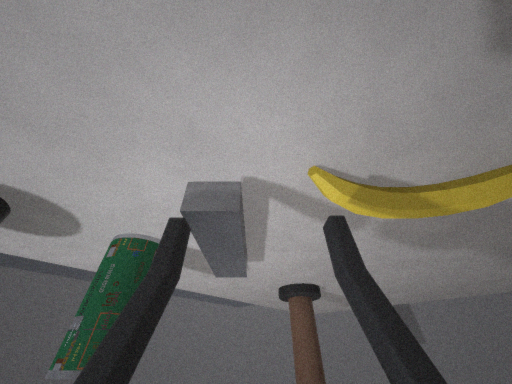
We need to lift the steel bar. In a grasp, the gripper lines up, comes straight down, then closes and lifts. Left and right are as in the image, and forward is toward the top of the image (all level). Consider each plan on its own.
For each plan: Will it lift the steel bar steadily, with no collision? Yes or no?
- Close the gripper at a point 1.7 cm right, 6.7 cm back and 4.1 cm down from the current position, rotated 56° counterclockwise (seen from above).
No
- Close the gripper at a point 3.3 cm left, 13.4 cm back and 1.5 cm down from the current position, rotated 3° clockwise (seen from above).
No
